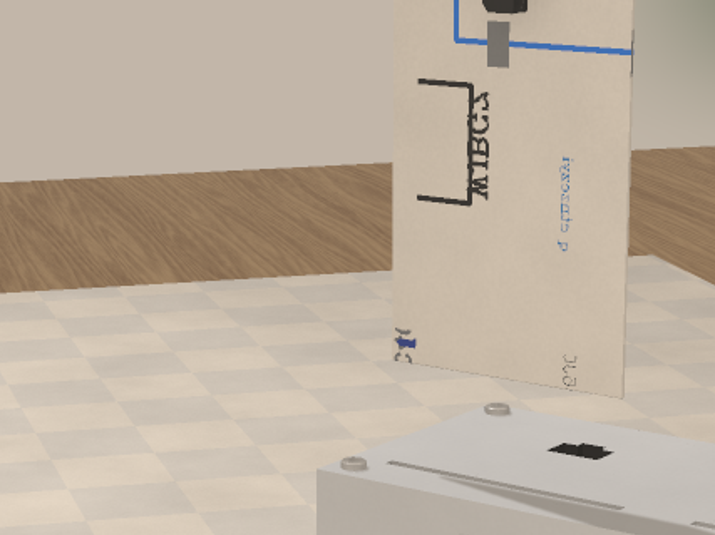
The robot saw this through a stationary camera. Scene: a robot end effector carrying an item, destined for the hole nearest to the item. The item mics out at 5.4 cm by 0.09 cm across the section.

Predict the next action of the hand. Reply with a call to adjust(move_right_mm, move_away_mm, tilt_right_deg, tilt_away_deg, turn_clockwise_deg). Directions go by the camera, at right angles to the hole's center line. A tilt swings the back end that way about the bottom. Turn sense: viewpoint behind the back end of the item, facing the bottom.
adjust(-0.2, -0.4, 0, 0, 0)
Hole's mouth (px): [501, 484]
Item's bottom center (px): [504, 378]
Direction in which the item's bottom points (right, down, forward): [0.02, 0.97, 0.24]
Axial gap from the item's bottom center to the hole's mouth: 22 mm
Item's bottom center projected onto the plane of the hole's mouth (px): [502, 483]
